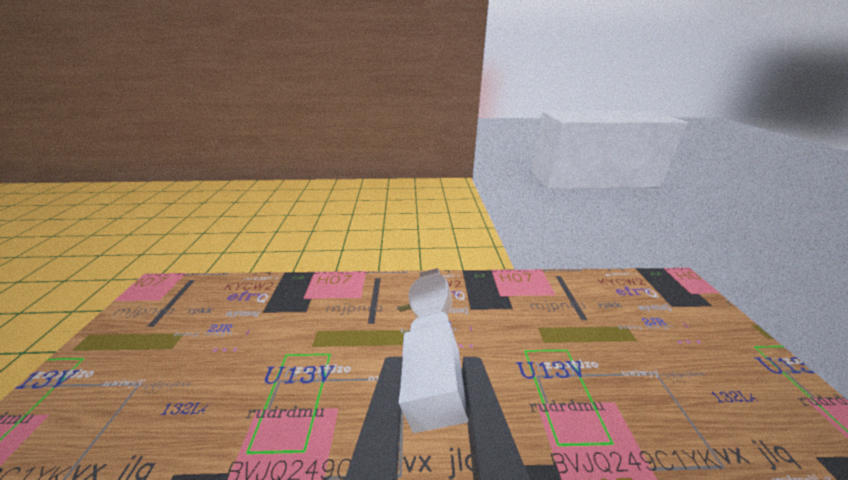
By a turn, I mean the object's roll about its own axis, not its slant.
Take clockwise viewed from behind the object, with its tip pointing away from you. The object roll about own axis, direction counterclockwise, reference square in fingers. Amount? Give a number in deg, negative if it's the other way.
17
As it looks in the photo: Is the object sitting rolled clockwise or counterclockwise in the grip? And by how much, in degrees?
counterclockwise, 17°
